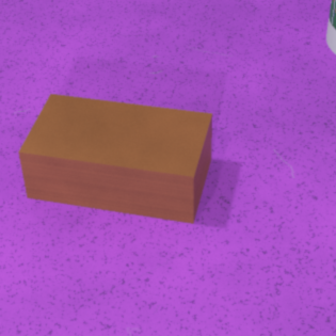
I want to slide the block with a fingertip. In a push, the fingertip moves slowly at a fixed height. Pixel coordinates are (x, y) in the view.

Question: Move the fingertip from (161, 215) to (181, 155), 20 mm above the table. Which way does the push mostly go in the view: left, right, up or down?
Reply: up

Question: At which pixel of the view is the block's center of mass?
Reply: (119, 156)

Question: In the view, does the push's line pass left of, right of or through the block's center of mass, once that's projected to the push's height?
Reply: Right of it

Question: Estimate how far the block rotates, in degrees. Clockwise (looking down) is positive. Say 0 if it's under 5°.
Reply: -30
